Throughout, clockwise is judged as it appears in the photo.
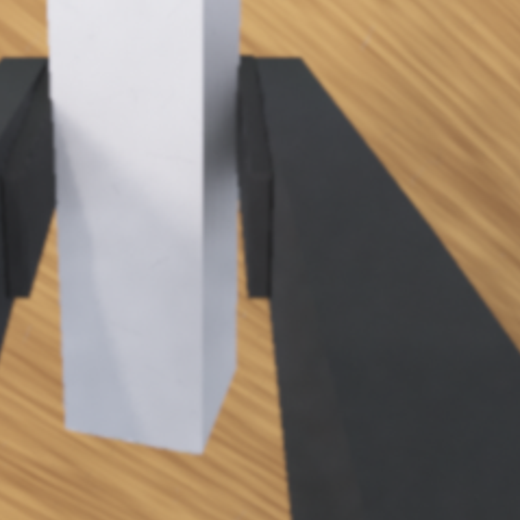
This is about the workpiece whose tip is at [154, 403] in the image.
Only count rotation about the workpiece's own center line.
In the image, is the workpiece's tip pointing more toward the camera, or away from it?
Away
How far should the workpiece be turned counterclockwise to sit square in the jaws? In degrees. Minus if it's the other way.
+15
